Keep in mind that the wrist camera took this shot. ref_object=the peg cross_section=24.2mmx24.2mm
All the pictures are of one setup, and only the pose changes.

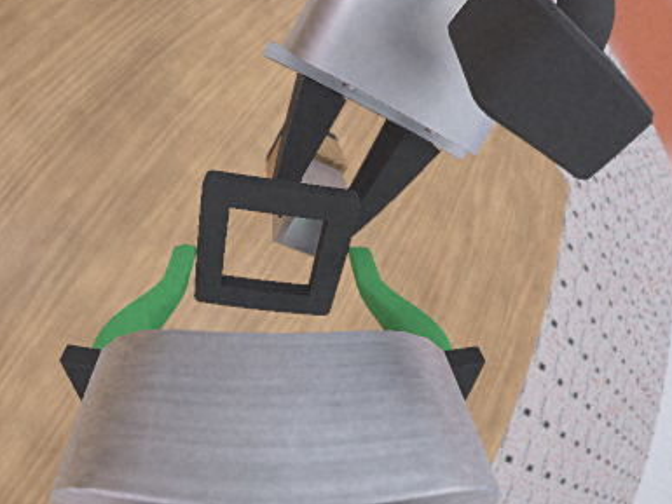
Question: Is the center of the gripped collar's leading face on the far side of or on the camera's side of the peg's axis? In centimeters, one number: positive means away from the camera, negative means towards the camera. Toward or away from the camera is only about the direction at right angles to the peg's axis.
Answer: -0.35
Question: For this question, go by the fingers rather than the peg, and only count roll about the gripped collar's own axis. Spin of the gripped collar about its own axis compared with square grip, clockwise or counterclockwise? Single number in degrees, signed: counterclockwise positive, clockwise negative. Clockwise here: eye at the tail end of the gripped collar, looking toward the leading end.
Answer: -8.3
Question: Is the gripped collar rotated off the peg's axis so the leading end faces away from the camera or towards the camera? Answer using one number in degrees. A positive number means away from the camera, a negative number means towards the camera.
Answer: 1.0
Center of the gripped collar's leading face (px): (271, 244)
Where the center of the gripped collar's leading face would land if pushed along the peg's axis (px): (271, 228)

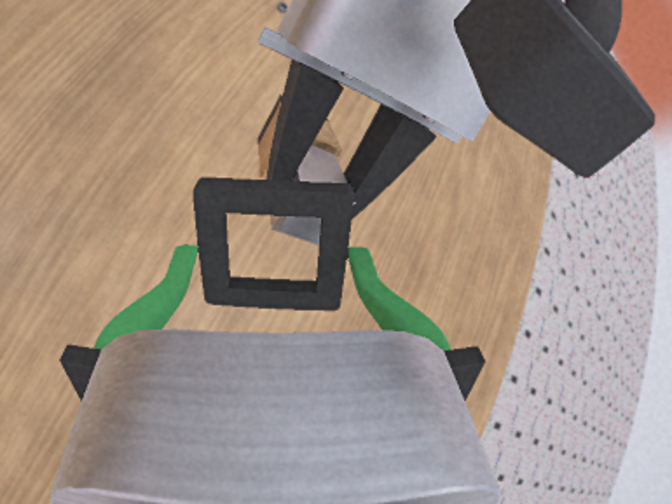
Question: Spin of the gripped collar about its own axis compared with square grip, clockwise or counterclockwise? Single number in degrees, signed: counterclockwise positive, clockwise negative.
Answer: -0.1
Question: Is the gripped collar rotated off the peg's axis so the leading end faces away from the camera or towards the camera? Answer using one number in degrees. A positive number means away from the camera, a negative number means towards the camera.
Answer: 3.6
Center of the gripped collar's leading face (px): (273, 244)
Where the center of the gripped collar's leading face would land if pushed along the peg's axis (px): (271, 222)
